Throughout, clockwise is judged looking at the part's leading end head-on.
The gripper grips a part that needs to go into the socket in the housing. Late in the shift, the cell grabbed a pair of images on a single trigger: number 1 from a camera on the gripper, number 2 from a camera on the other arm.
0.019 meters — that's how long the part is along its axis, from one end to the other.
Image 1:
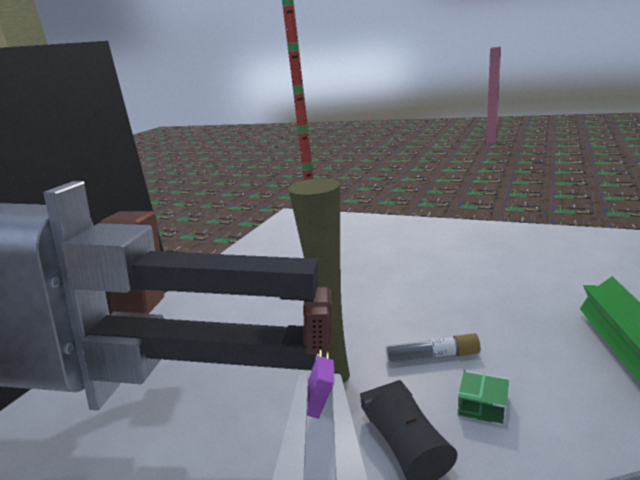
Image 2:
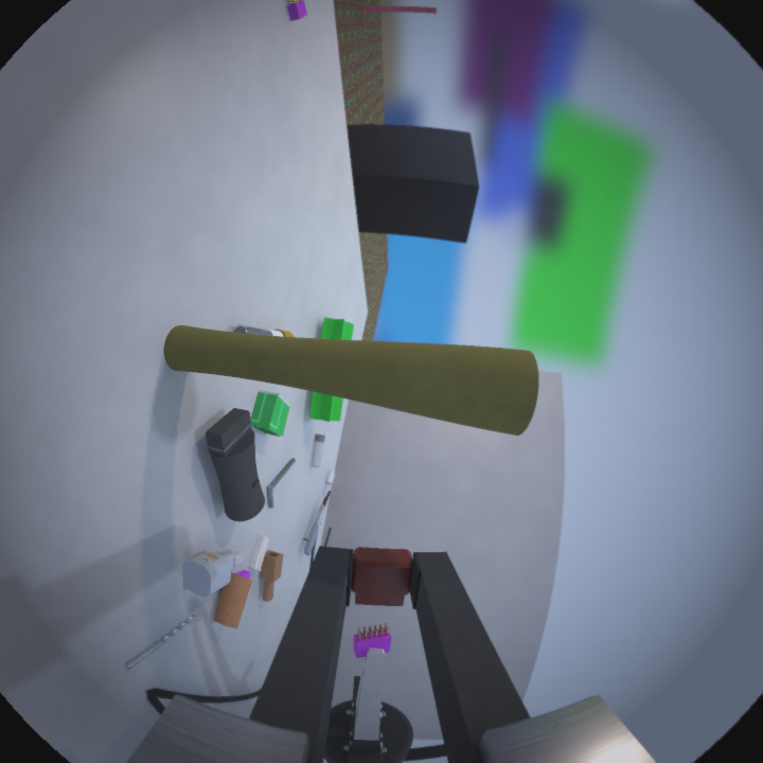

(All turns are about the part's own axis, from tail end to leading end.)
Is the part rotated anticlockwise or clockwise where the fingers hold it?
Anticlockwise

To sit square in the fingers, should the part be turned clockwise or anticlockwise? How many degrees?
Clockwise, 19°

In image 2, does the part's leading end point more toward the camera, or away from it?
Toward
